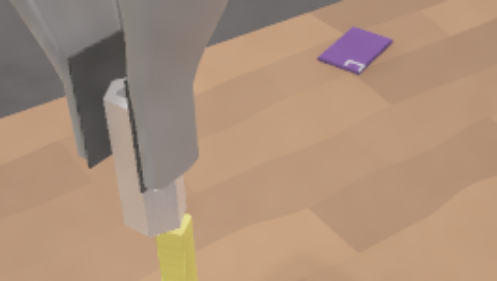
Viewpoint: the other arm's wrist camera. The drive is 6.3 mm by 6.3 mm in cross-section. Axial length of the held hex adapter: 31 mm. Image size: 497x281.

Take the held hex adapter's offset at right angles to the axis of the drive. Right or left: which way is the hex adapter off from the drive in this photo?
It's off to the left.
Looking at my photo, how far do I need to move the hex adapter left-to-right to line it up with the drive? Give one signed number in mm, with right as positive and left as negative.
+3.3 mm
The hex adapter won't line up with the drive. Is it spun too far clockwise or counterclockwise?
It's spun 21° too far clockwise.
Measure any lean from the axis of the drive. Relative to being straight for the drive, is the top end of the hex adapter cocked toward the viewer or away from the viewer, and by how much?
Away from the viewer, 4°
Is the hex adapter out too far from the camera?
Yes
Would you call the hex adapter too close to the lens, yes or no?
No
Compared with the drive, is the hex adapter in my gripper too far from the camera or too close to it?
It's too far from the camera.
